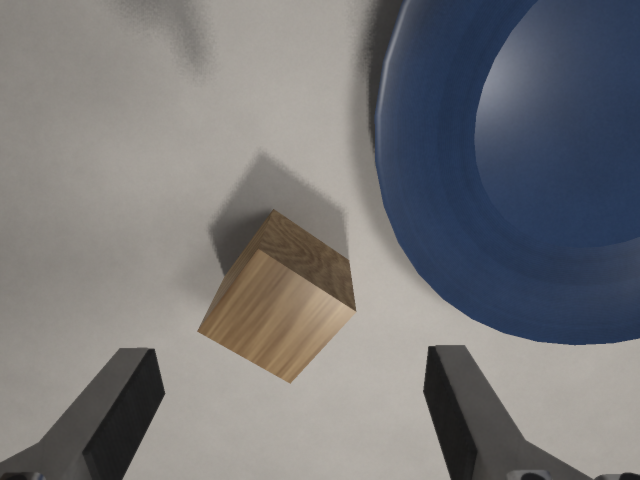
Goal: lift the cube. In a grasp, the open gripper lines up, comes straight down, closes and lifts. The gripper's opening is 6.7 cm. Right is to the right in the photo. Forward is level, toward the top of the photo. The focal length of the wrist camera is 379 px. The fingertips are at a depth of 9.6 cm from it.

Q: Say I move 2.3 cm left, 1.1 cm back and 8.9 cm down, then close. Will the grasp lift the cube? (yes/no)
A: no

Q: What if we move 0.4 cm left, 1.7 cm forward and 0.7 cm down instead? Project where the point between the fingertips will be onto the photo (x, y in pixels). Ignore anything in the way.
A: (276, 298)

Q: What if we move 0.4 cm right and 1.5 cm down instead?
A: (310, 332)

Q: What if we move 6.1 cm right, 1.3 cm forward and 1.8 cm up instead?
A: (599, 385)

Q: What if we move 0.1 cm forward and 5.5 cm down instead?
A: (303, 266)

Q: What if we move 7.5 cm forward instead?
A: (280, 36)

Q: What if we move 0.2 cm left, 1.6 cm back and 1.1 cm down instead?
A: (291, 386)

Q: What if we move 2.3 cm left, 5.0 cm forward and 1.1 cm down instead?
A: (190, 163)
